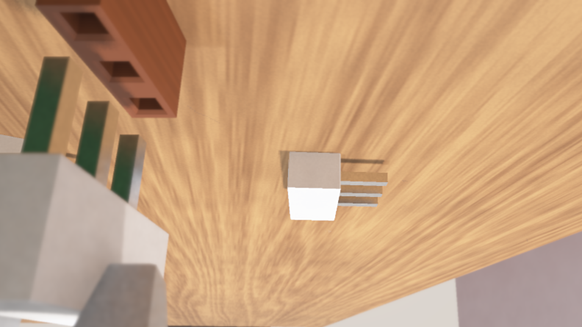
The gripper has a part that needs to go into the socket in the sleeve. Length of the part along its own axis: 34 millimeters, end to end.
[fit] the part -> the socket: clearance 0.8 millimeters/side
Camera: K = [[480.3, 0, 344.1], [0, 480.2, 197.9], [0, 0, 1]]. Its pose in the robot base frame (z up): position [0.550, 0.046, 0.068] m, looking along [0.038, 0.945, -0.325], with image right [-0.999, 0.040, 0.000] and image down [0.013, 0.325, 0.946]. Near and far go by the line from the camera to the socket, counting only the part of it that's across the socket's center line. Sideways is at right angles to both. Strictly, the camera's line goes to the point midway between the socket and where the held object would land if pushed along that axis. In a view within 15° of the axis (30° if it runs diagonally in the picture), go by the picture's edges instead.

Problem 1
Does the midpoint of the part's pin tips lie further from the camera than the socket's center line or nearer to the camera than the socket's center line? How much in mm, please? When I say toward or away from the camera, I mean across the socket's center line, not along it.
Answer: Nearer, 1.7 mm
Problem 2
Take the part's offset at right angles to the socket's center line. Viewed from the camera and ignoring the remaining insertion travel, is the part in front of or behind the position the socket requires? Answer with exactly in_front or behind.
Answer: in_front
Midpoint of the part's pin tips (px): (103,106)
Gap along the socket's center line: 8.1 mm
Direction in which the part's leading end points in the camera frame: [0.00, -0.94, 0.33]
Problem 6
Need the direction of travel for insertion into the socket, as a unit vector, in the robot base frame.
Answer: [0.00, 0.00, -1.00]
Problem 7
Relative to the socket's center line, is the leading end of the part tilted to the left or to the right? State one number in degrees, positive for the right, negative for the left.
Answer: 0
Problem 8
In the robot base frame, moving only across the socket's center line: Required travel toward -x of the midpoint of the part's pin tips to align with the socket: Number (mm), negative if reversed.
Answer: 0.3
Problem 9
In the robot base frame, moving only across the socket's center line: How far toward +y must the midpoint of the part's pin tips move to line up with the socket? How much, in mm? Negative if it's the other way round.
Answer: 2.2
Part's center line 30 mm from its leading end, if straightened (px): (70,287)
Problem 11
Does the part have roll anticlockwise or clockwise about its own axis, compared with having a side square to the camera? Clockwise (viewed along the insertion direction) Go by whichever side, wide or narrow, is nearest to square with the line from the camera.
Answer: Anticlockwise
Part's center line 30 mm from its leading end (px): (70,287)
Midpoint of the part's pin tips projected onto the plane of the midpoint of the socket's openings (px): (111,65)
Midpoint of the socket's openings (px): (118,72)
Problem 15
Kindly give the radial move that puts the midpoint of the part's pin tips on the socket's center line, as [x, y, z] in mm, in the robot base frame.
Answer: [-0.3, 2.2, 0.0]
